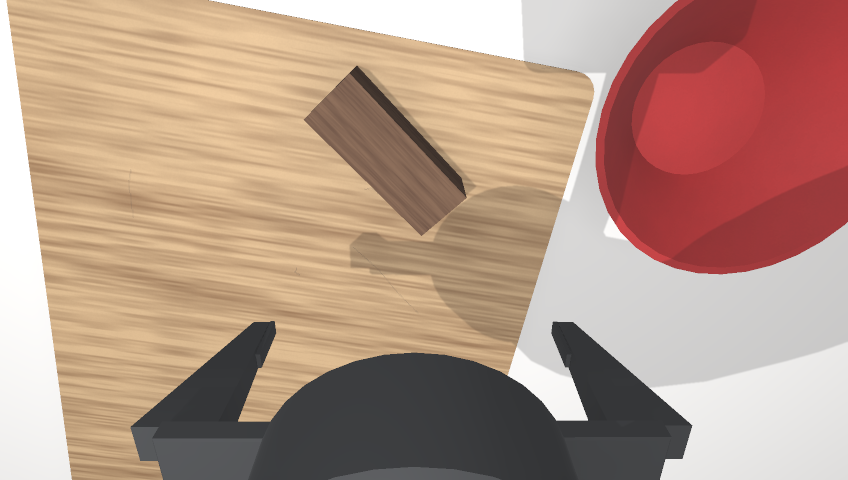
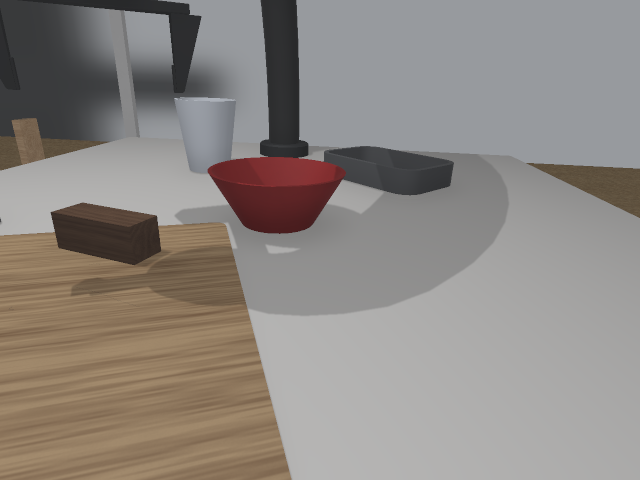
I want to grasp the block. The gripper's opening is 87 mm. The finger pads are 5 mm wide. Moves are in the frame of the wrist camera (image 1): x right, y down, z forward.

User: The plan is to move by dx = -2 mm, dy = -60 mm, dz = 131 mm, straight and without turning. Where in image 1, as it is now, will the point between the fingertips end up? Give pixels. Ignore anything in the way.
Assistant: (414, 182)

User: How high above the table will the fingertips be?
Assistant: -25 mm

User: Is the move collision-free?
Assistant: No.

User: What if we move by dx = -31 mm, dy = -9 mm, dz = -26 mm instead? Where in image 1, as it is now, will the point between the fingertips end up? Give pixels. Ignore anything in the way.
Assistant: (297, 307)

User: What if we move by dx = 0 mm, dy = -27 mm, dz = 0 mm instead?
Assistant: (414, 242)

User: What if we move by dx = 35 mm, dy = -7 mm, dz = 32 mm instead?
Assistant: (507, 294)

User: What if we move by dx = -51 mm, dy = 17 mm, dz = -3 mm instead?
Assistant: (250, 382)

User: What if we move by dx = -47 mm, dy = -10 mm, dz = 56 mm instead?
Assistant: (306, 280)

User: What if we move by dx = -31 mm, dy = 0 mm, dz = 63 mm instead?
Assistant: (346, 302)

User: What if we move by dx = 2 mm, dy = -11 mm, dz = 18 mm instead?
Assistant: (421, 288)
